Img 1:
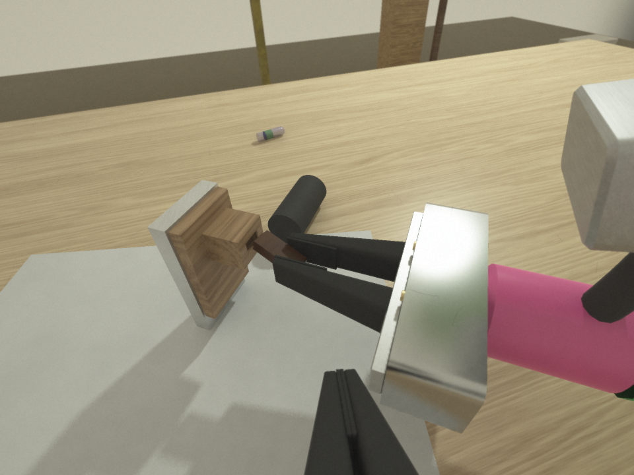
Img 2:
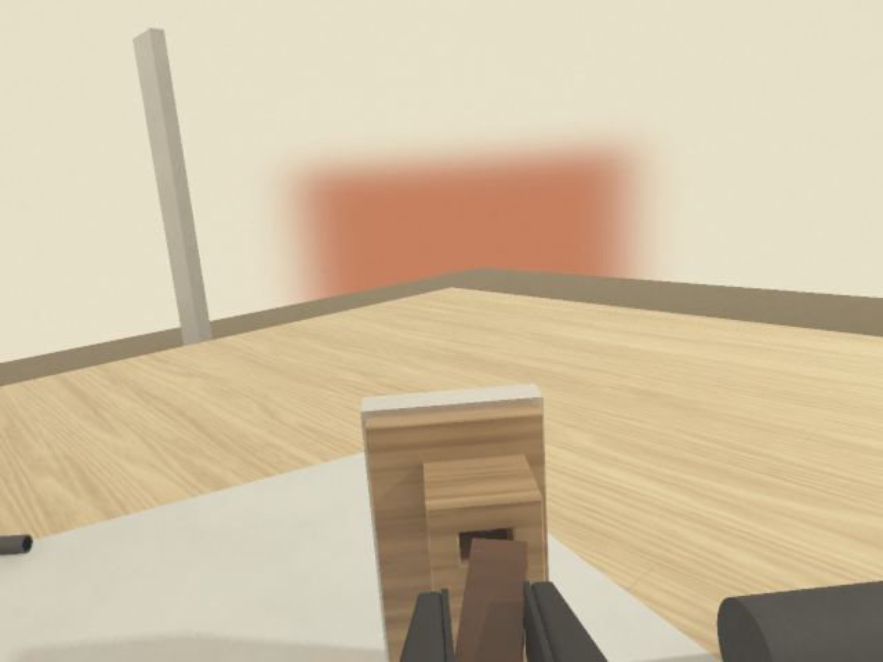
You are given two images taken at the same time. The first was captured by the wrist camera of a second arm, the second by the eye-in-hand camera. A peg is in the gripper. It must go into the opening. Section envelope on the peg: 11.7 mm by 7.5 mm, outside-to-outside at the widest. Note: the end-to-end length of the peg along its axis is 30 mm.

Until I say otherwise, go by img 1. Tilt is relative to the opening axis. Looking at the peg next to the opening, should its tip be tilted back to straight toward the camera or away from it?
Its tip should be tilted back away from the camera.

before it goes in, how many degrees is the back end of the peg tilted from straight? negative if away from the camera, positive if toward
-3°

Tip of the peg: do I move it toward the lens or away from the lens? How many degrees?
Away from the lens, 3°

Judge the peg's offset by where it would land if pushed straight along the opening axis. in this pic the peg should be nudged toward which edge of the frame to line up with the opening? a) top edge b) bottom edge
b

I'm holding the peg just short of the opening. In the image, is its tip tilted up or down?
Up

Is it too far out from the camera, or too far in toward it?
Too far out from the camera, 0.9 mm.

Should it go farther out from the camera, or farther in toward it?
Farther in toward the camera, 0.9 mm.
